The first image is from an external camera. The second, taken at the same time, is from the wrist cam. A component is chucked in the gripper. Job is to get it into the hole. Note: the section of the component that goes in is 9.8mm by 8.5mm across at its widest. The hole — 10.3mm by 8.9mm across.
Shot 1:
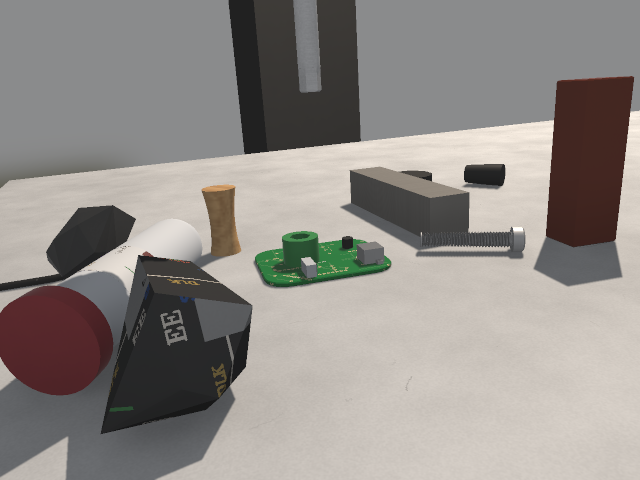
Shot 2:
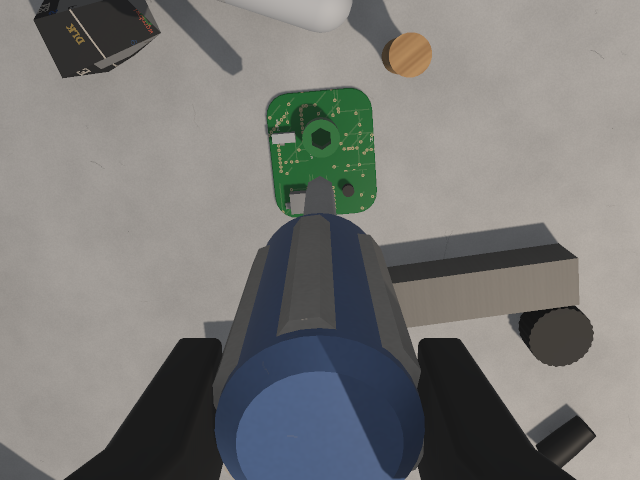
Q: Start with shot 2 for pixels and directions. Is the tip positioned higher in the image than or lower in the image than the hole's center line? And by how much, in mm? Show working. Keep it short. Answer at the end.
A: Tip at (319, 189), hole at (321, 138)
Gap along the axis ≈ 66.3 mm
Pushed straight in, it lands at (319, 159)
Its miss has a component of 21.0 px toward the bottom of the picture
Scale that way ≈ 2.16 px/mm
Offset = 21.0 / 2.16 = 9.7 mm
Answer: 9.7 mm lower
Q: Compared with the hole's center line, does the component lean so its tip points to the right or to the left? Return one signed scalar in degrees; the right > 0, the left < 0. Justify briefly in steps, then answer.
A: Tip at (319, 189)
50 mm back along its center line: (319, 226)
If it were straight, that would be at (319, 226)
The difference has a component of 0.0 px to the right
At about 3.6 px/mm, that's 0.0 / 3.6 = 0.0 mm
Its rear end leans asin(0.0 / 50) = 0° that way
Answer: 0
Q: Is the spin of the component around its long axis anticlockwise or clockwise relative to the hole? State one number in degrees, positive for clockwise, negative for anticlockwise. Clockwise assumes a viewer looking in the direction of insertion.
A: 5
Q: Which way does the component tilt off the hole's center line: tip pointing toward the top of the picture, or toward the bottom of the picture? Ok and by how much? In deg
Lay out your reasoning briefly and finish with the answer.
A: Tip at (319, 189)
50 mm back along its center line: (319, 226)
If it were straight, that would be at (319, 226)
The difference has a component of 0.0 px toward the top of the picture
At about 3.47 px/mm, that's 0.0 / 3.47 = 0.0 mm
Its rear end leans asin(0.0 / 50) = 0° that way
Answer: 0°
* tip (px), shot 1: (310, 91)
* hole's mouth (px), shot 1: (299, 236)
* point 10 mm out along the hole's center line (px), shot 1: (298, 216)
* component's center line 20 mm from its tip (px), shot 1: (307, 44)
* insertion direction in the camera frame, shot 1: [0.06, 0.95, 0.29]
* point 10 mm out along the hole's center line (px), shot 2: (321, 141)
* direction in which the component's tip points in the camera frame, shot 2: [0.00, -0.29, 0.96]
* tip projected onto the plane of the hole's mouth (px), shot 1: (319, 234)
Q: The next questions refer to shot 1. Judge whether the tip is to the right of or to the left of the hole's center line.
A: right
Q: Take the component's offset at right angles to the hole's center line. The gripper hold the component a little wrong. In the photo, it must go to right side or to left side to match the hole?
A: Left side
